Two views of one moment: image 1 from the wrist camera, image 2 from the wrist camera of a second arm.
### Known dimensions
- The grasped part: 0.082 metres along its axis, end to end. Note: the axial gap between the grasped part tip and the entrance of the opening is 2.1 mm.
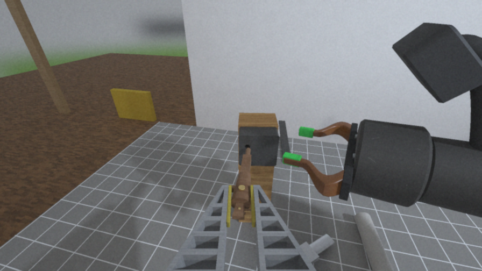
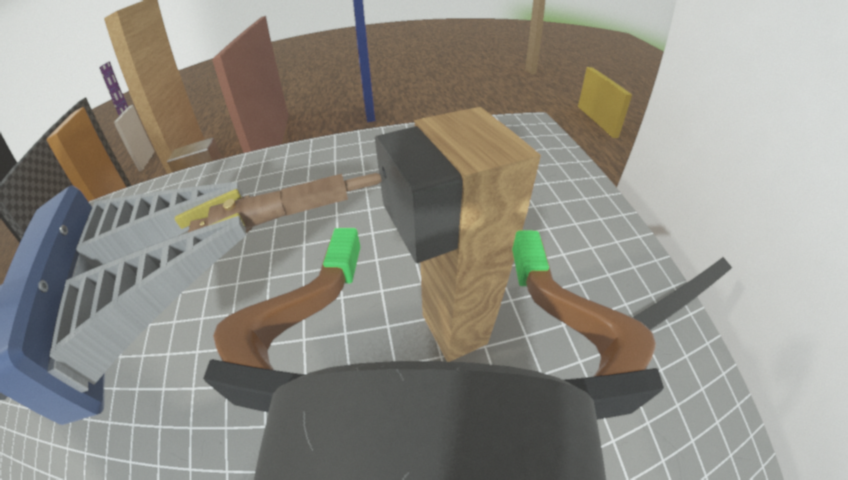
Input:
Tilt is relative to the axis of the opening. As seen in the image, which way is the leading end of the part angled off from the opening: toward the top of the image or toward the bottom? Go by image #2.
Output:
bottom
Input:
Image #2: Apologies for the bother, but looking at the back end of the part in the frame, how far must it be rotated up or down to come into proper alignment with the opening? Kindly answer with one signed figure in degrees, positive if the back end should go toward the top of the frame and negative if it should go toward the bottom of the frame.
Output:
-3°
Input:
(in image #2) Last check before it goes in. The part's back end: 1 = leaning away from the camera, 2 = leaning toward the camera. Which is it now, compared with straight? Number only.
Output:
1
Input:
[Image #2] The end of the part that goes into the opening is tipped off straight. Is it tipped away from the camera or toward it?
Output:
toward
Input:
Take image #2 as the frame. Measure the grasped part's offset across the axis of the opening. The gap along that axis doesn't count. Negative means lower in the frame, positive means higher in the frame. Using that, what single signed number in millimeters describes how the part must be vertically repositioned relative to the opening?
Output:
+1.6 mm
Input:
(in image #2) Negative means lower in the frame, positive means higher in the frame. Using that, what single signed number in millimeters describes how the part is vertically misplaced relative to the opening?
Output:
-1.6 mm
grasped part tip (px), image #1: (248, 149)
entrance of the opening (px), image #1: (247, 146)
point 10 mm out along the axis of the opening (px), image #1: (247, 152)
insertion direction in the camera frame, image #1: [0.03, -0.51, 0.86]
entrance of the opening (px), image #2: (384, 172)
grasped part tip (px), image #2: (380, 177)
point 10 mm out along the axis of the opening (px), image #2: (360, 179)
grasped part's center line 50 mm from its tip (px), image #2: (260, 209)
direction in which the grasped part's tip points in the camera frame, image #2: [0.94, -0.25, 0.21]
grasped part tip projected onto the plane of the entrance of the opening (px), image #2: (385, 176)
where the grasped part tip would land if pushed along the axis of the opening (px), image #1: (248, 147)
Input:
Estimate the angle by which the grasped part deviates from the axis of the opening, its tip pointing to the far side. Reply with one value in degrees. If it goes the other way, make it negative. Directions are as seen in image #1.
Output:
0
